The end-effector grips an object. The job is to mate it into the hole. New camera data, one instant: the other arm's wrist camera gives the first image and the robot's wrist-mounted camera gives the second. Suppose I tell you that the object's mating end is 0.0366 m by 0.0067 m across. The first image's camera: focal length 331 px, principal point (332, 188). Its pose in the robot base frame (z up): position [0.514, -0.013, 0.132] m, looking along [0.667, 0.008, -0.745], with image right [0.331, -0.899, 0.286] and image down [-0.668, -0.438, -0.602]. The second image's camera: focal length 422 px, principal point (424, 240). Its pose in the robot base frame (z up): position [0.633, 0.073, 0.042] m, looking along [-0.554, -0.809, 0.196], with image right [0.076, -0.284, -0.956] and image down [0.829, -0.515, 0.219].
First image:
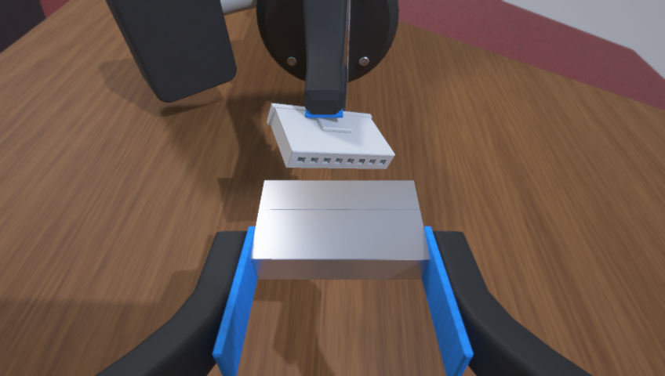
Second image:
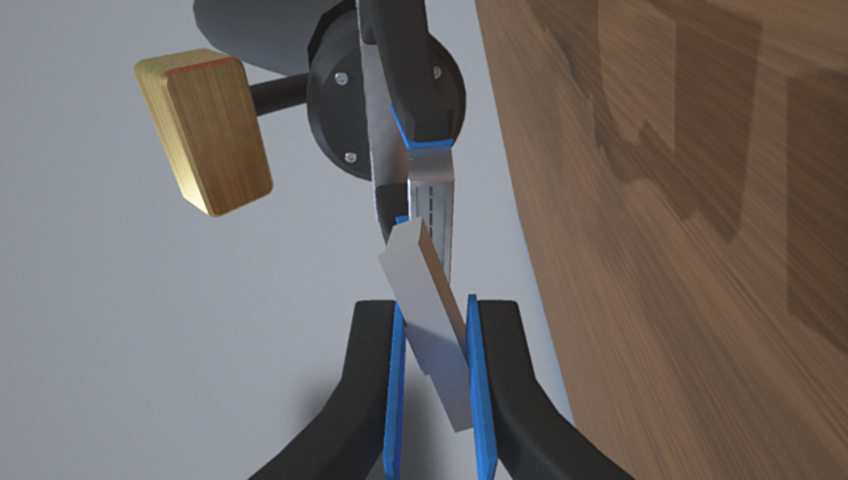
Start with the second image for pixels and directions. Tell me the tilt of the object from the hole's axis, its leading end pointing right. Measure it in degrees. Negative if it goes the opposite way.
1
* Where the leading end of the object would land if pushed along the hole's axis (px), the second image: (436, 255)
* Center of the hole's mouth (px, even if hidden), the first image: (338, 191)
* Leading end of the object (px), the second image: (437, 292)
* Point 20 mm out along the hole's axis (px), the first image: (338, 144)
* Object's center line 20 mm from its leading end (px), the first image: (323, 122)
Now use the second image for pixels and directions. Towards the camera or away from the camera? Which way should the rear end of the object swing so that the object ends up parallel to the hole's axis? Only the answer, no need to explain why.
Away
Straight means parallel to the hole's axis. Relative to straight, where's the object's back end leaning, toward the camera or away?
It's leaning toward the camera.
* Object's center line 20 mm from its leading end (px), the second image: (437, 337)
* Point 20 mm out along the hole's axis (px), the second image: (431, 307)
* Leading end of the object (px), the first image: (344, 161)
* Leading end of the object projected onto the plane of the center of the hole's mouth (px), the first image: (345, 194)
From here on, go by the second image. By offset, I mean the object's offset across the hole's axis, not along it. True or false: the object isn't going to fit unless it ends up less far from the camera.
True
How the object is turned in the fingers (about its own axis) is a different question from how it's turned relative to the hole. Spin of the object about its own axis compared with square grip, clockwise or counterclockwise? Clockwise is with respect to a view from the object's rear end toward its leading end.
Counterclockwise
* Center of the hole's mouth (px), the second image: (431, 250)
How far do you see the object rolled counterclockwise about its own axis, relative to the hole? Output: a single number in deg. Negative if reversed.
21
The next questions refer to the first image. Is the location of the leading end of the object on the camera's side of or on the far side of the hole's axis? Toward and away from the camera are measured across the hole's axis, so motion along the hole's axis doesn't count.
Far side
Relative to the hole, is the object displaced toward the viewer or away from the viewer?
Away from the viewer
